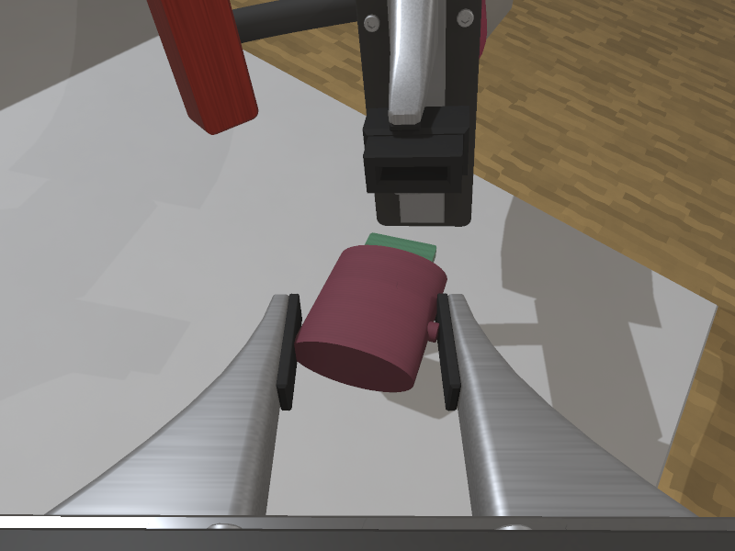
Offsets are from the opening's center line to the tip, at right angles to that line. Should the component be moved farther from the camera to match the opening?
No
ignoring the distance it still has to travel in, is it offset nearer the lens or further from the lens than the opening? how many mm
further from the lens, 6.1 mm
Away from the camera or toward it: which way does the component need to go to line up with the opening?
toward
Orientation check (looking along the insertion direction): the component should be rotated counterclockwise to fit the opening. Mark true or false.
True
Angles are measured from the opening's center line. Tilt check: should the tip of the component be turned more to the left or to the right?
left
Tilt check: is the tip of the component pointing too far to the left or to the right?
right
